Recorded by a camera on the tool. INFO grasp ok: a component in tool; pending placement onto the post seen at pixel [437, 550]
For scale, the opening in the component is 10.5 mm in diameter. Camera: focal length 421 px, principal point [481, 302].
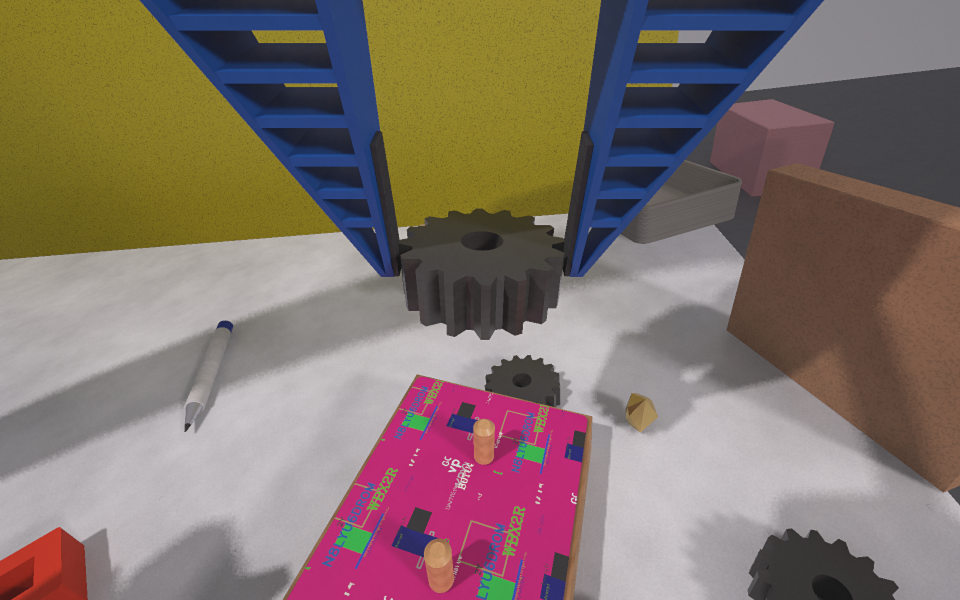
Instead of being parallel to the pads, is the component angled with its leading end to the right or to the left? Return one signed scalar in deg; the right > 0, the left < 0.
0
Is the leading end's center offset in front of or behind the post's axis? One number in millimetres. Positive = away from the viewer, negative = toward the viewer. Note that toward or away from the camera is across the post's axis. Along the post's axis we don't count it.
+35.1
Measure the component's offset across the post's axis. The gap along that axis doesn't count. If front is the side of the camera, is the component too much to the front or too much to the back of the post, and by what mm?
Too much to the back, 35.1 mm.
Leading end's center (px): [481, 290]
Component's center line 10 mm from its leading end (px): [481, 257]
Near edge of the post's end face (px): [437, 558]
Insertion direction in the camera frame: [0.00, 0.80, 0.60]
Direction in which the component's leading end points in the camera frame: [-0.01, 0.82, 0.57]
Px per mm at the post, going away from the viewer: 3.7
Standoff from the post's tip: 66.5 mm
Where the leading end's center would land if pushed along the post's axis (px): [481, 442]
